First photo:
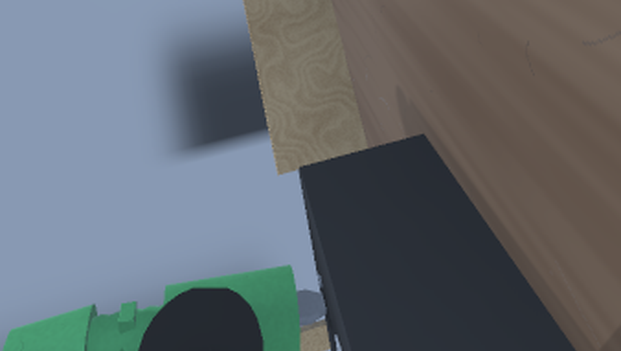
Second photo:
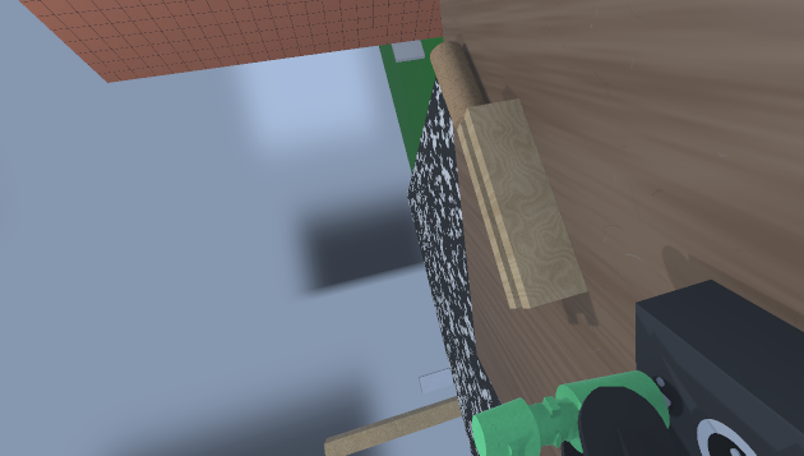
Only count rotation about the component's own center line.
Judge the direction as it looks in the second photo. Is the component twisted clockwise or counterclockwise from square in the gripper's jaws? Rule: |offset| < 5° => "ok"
Counterclockwise
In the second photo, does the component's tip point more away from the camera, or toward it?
Away
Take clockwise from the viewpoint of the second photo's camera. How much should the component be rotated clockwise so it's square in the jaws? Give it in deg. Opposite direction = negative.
26.1
